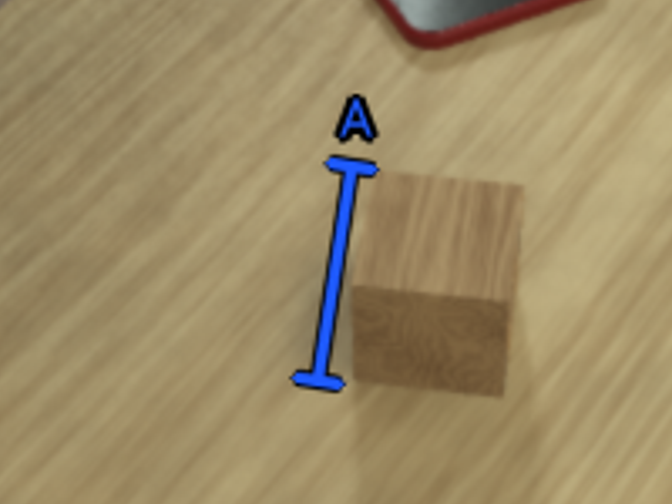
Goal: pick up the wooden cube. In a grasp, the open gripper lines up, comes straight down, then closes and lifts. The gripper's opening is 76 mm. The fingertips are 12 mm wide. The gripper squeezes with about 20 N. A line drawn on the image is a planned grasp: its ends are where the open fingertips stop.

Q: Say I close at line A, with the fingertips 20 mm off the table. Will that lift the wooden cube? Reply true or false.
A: false
